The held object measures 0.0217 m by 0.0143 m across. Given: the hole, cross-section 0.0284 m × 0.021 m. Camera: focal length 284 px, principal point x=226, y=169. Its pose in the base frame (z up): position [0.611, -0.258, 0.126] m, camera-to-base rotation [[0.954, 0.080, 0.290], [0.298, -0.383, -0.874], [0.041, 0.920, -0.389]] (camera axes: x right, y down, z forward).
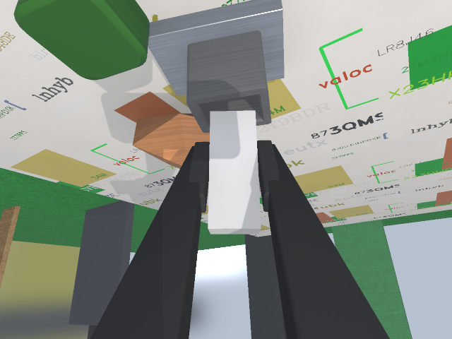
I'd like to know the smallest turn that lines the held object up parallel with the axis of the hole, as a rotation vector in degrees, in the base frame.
[-2, 2, 0]
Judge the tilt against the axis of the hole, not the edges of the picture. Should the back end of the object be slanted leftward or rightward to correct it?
It should be slanted rightward.
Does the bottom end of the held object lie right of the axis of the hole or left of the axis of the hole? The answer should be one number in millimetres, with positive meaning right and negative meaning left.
0
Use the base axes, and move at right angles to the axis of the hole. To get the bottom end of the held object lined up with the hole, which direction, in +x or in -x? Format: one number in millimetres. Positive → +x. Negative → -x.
-1
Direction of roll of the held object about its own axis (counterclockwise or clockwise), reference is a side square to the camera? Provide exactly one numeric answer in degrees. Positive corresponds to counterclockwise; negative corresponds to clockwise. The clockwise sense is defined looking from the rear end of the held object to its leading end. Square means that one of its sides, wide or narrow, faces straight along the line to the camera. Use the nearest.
0
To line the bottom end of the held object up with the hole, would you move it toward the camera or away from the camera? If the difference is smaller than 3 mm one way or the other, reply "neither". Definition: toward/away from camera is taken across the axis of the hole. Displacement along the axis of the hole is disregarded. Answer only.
neither
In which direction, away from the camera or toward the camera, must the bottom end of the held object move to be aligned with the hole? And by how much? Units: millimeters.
Toward, 2 mm
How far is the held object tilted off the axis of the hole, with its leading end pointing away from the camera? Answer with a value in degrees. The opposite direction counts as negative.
-1
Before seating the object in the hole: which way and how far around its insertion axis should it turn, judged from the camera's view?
counterclockwise 10°
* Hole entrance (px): x=231, y=113
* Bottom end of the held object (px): x=232, y=118
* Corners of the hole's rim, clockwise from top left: x=198, y=105, x=258, y=95, x=262, y=120, x=209, y=127
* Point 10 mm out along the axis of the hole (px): x=232, y=130
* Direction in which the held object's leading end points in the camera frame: [0.00, -0.93, 0.37]
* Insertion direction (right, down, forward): [-0.04, -0.92, 0.39]
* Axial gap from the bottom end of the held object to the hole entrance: 2 mm
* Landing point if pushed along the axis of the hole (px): x=232, y=115
